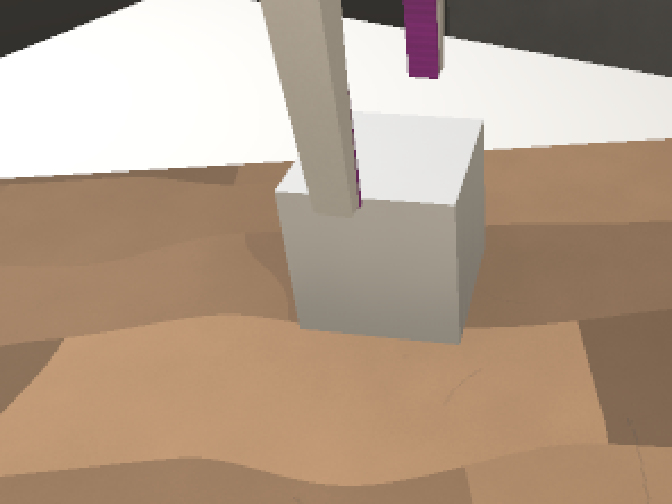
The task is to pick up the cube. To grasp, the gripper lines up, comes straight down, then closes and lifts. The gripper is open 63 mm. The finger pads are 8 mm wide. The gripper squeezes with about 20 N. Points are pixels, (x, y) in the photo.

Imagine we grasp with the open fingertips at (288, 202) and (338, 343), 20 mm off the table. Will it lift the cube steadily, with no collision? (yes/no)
no
